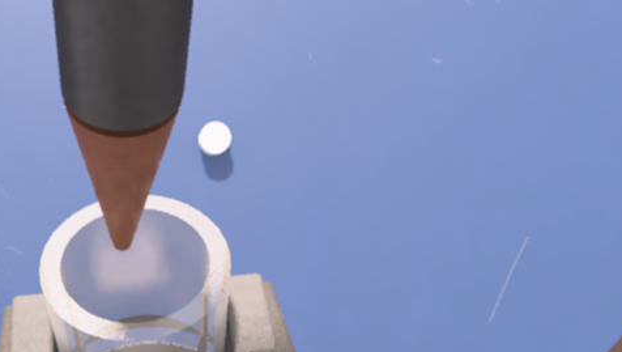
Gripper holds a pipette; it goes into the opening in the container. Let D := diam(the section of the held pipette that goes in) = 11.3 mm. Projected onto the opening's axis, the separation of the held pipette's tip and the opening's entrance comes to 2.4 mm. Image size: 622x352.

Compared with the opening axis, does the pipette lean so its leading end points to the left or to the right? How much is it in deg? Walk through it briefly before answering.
Leading end at (122, 243)
30 mm back along its center line: (122, 41)
If it were straight, that would be at (96, 18)
The difference has a component of 23.1 px to the right
At about 11.31 px/mm, that's 23.1 / 11.31 = 2.0 mm
Its tail end leans asin(2.0 / 30) = 4° that way, so its leading end points to the left
Final answer: left, 4°
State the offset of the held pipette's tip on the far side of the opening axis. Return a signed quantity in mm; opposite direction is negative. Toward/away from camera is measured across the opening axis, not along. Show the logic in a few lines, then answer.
Leading end at (122, 243), opening at (134, 262)
Gap along the axis ≈ 2.4 mm
Pushed straight in, it lands at (123, 256)
Its miss has a component of 7.1 px further from the camera
Scale that way ≈ 5.96 px/mm
Offset = 7.1 / 5.96 = 1.2 mm
Final answer: 1.2
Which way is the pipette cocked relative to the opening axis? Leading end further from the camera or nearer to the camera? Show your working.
Leading end at (122, 243)
30 mm back along its center line: (122, 41)
If it were straight, that would be at (96, 18)
The difference has a component of 23.2 px nearer to the camera
At about 6.32 px/mm, that's 23.2 / 6.32 = 3.7 mm
Its tail end leans asin(3.7 / 30) = 7° that way, so its leading end points further from the camera
Final answer: further
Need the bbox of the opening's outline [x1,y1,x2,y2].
[60, 208, 210, 323]
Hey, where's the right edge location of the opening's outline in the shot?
(209, 254)
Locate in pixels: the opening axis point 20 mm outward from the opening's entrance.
(122, 135)
